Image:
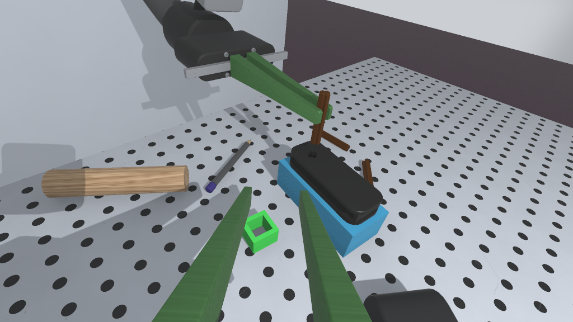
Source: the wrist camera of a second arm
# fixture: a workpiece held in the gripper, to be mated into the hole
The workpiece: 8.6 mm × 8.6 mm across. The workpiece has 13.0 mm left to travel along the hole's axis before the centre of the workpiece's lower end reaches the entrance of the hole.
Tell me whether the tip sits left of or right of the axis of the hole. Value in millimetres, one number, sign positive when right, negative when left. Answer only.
0.3

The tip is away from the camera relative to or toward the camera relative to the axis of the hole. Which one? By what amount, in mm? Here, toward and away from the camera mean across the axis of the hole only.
Away, 1.6 mm

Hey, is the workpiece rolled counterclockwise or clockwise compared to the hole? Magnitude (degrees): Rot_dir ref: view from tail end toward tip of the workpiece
Can't tell exactly from this view: somewhere between 22° clockwise and 20° counterclockwise. A closer look or another angle would help.

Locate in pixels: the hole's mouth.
(312, 154)

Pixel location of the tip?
(315, 142)

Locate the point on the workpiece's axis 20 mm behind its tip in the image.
(318, 124)

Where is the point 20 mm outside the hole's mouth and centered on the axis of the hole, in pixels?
(315, 137)

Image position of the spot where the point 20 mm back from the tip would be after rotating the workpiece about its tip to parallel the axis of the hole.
(318, 124)

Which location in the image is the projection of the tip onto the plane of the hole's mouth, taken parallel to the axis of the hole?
(312, 153)

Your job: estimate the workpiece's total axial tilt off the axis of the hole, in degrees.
0°
